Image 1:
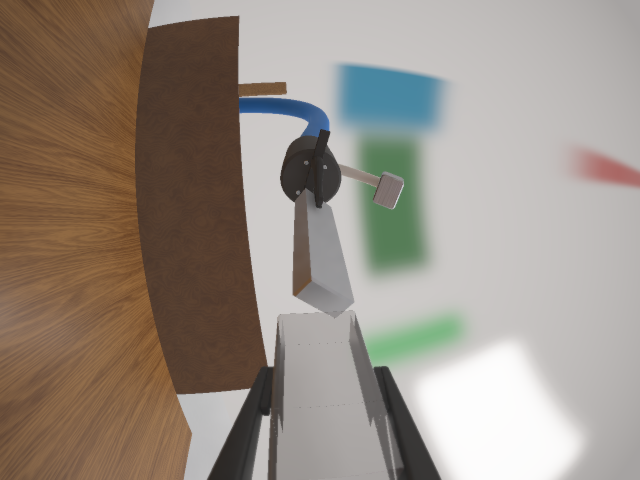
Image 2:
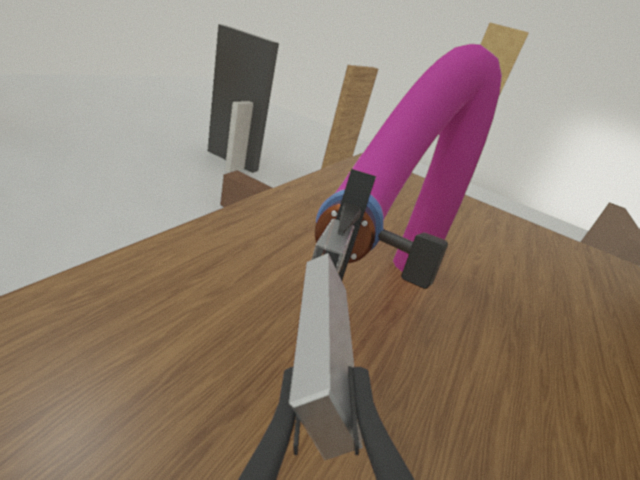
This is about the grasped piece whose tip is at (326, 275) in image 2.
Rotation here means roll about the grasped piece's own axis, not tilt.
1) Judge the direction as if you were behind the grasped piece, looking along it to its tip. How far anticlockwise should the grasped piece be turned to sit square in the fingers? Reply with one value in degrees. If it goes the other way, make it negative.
-24
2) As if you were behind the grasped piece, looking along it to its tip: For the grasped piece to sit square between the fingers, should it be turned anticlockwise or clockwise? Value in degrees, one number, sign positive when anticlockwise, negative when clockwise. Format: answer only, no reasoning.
-24
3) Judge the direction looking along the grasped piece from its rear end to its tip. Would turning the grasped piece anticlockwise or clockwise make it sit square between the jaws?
Clockwise
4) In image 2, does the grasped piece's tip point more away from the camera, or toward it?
Away
